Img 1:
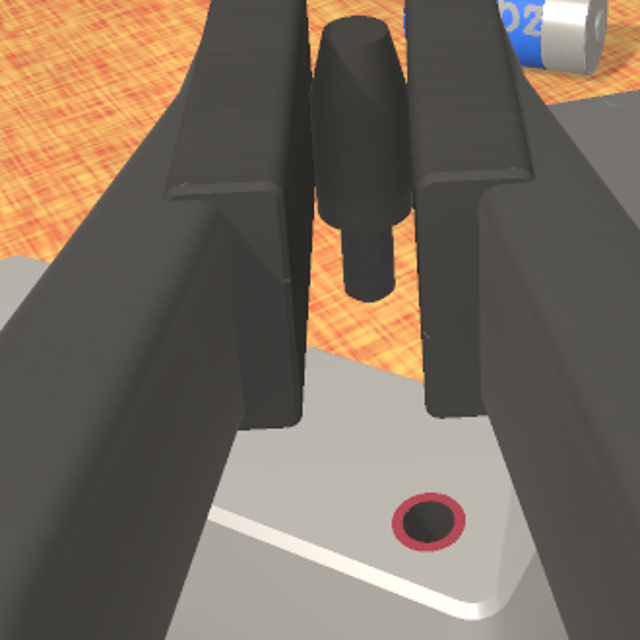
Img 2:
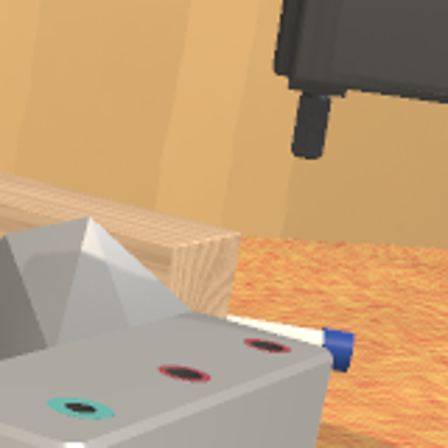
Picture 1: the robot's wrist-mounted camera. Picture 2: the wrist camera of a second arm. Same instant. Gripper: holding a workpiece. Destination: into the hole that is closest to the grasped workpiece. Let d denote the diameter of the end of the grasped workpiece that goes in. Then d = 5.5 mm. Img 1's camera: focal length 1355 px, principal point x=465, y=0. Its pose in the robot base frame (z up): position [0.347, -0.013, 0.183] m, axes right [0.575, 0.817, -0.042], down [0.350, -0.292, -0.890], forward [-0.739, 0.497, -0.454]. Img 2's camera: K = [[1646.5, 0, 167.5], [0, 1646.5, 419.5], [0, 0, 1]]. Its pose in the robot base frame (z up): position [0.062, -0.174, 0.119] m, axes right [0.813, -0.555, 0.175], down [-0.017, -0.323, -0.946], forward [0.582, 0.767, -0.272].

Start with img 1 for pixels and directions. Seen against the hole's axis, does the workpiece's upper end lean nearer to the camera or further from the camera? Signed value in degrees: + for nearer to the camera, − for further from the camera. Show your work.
Leading end at x=370, y=291
30 mm back along its center line: x=356, y=42
If it were straight, that would be at x=347, y=47
The difference has a component of 4.6 px further from the camera
At about 4.9 px/mm, that's 4.6 / 4.9 = 0.9 mm
Its upper end leans asin(0.9 / 30) = 2° that way, so its leading end points nearer to the camera
=> -2

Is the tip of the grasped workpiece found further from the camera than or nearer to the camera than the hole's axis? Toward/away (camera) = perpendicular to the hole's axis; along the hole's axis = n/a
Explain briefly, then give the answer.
Img 1: leading end at x=370, y=291, hole at x=428, y=521
Img 2: leading end at x=305, y=157, hole at x=267, y=346
Let g be the gap along the axis, d the offset away from img 1's camera, and s the offset to the right in img 1
s ≈ -4.4 mm
In img 1 it looks 23.5 mm out along the axis: 0.67 g + 0.74 d + 0.01 s = 23.5
In img 2 it looks 32.7 mm out along the axis: 0.98 g - 0.04 d + 0.21 s = 32.7
Solving: g = 34.3 mm, d = 0.7 mm
=> Further

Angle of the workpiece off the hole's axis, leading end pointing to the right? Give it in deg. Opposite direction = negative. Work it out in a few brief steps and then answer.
Leading end at x=370, y=291
30 mm back along its center line: x=356, y=42
If it were straight, that would be at x=347, y=47
The difference has a component of 9.3 px to the right
At about 10.28 px/mm, that's 9.3 / 10.28 = 0.9 mm
Its upper end leans asin(0.9 / 30) = 2° that way, so its leading end points to the left
=> -2

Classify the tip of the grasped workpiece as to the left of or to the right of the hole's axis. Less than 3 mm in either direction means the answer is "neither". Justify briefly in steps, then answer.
Leading end at x=370, y=291, hole at x=428, y=521
Gap along the axis ≈ 34.5 mm
Pushed straight in, it lands at x=391, y=521
Its miss has a component of 37.1 px to the left
Scale that way ≈ 8.44 px/mm
Offset = 37.1 / 8.44 = 4.4 mm
=> Left
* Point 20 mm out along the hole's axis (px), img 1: x=419, y=393
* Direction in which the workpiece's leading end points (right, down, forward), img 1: [0.02, 0.91, 0.42]
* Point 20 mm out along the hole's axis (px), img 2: x=289, y=236
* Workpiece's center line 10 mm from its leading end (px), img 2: x=315, y=98
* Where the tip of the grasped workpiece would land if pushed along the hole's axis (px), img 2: x=267, y=351
